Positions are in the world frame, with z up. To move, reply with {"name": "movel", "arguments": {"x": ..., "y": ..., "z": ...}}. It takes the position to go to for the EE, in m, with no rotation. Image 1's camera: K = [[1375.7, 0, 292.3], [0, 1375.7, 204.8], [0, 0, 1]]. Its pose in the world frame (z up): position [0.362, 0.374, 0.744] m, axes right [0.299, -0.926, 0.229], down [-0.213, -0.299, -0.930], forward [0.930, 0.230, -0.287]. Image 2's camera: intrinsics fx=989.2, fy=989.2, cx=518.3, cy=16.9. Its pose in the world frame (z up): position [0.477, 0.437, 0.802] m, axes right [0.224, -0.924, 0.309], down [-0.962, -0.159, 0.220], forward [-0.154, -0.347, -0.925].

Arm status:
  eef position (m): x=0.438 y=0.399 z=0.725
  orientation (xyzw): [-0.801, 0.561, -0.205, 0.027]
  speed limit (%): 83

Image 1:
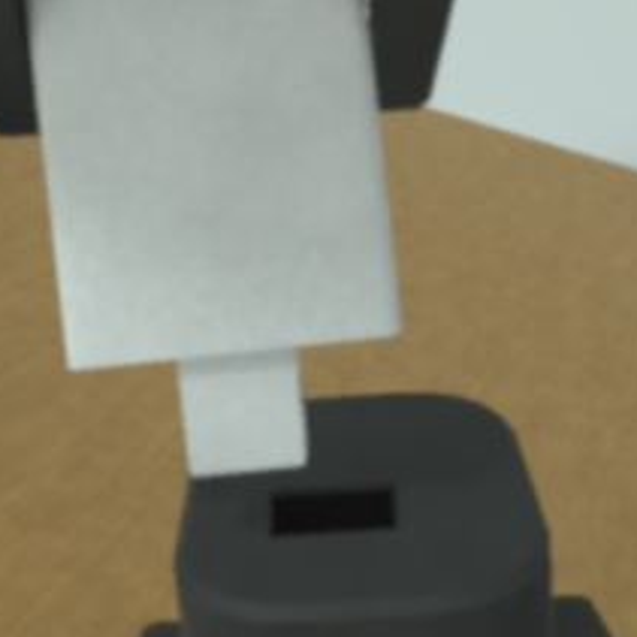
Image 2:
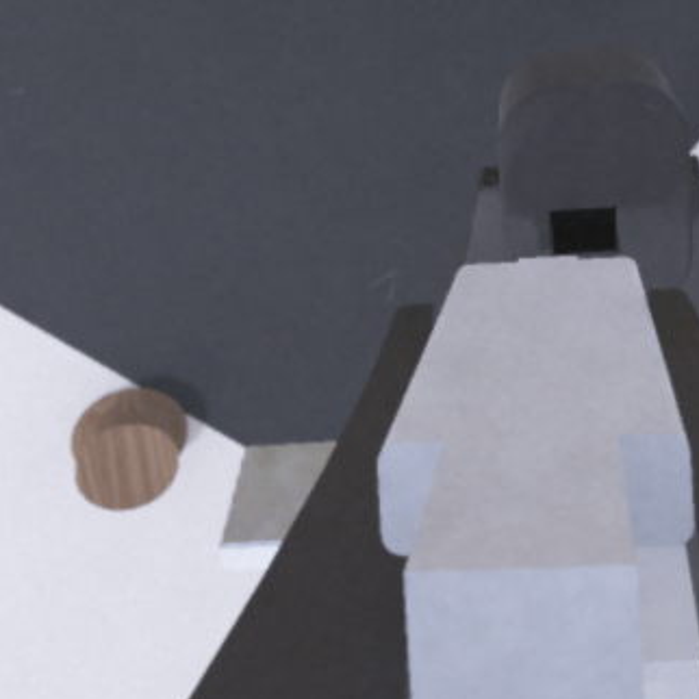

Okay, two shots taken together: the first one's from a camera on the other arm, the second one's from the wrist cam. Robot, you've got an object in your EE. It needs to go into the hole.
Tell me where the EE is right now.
x=0.438 y=0.399 z=0.725
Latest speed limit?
83%
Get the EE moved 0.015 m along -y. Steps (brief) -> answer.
Now at x=0.438 y=0.399 z=0.725
Move by x=0.000 y=-0.015 z=0.000
x: 0.438 + 0.000 = 0.438
y: 0.399 - 0.015 = 0.384
z: 0.725 + 0.000 = 0.725
Answer: {"name": "movel", "arguments": {"x": 0.438, "y": 0.384, "z": 0.725}}
